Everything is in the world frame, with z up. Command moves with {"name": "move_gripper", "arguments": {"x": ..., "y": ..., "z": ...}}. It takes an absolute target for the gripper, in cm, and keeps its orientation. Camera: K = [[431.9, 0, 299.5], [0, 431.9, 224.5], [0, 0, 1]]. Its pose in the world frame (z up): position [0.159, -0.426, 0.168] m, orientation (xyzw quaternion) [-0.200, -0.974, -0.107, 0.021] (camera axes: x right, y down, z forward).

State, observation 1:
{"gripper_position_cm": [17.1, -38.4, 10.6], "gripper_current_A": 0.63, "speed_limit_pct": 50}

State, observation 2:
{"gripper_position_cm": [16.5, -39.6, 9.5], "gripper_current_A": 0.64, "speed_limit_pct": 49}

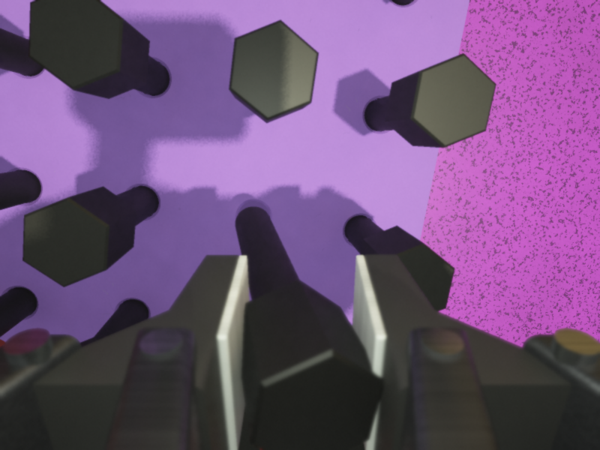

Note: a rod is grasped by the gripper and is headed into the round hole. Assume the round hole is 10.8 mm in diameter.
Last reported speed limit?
49%
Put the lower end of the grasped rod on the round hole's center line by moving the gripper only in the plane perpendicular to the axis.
{"name": "move_gripper", "arguments": {"x": 16.6, "y": -39.4, "z": 9.5}}
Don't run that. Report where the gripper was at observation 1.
[17.1, -38.4, 10.6]
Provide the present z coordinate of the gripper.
9.5
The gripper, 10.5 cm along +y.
{"name": "move_gripper", "arguments": {"x": 16.5, "y": -29.1, "z": 9.5}}
